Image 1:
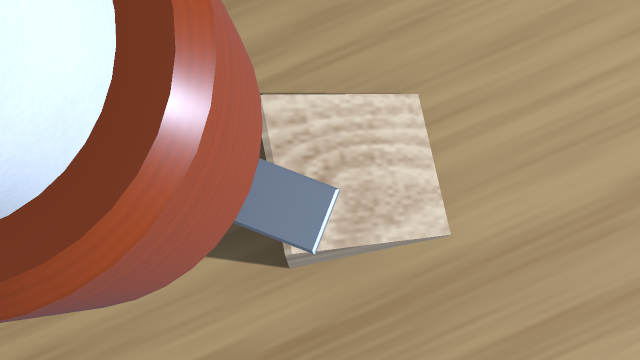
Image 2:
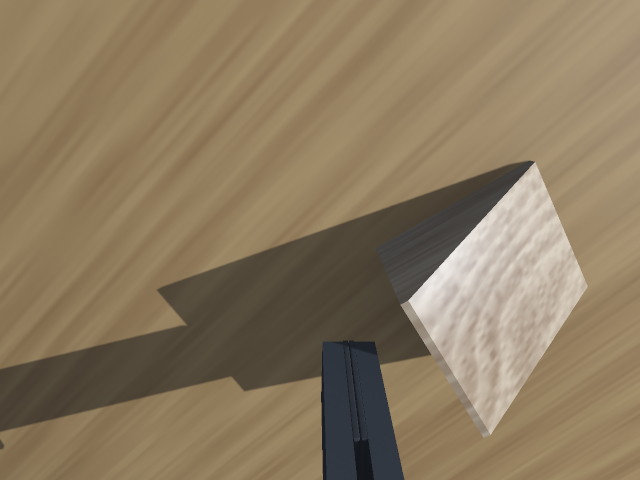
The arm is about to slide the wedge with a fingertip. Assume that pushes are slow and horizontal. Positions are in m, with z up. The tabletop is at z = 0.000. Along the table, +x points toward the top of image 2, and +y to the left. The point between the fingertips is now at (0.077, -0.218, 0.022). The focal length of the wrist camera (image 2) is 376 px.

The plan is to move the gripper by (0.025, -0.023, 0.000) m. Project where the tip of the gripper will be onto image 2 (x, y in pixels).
(438, 287)

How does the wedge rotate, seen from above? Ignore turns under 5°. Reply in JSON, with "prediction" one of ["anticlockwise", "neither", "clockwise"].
{"prediction": "clockwise"}
